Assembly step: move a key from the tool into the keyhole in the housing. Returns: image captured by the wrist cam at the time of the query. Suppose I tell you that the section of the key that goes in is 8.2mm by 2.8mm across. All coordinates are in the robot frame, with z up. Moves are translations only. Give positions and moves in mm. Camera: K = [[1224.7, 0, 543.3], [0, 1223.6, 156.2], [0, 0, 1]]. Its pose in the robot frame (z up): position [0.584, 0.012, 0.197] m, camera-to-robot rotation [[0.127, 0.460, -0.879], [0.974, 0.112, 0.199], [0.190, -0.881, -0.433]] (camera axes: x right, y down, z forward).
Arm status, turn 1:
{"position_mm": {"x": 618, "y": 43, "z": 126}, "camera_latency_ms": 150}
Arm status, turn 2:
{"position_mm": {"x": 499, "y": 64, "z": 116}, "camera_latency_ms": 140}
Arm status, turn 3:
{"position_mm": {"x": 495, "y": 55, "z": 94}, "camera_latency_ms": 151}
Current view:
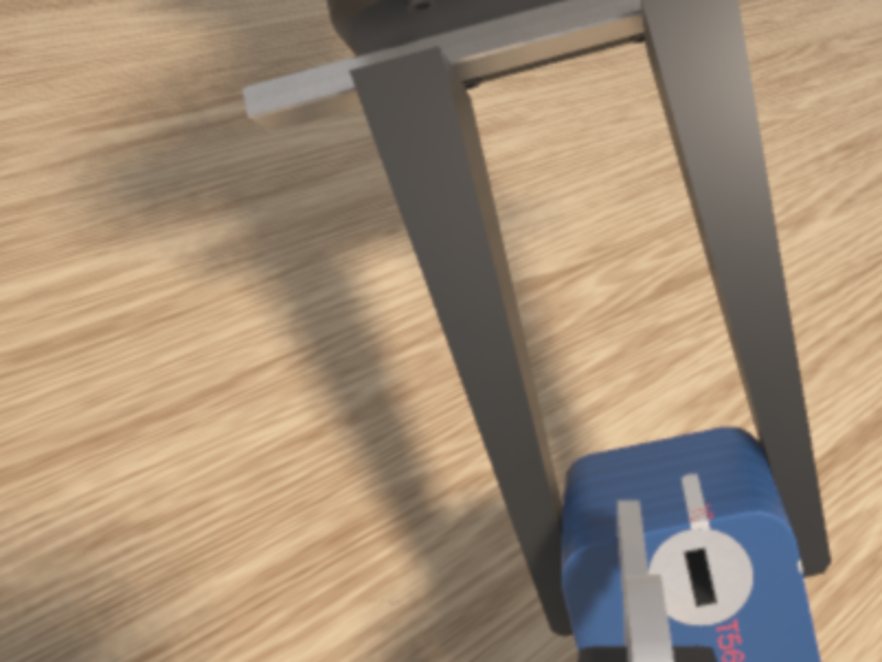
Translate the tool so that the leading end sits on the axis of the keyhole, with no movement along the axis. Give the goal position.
{"x": 499, "y": 66, "z": 88}
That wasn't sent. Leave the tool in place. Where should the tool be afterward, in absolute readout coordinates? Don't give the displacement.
{"x": 495, "y": 55, "z": 94}
